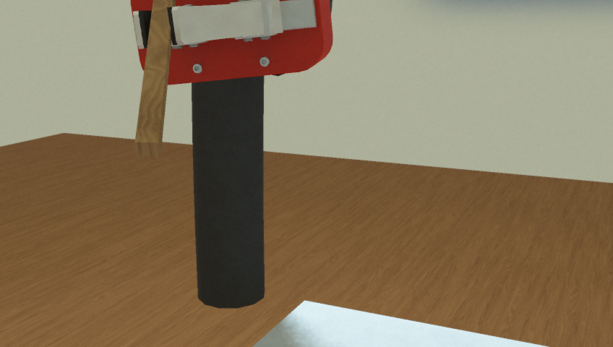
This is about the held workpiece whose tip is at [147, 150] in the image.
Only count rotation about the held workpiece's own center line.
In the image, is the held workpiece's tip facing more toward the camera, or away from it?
toward

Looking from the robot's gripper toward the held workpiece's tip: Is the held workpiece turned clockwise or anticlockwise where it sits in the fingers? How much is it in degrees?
anticlockwise, 15°

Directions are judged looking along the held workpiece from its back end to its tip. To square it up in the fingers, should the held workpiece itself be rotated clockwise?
yes

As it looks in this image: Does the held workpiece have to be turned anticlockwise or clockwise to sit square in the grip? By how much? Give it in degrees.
anticlockwise, 15°

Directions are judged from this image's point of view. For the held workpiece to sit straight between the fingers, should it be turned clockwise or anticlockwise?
anticlockwise
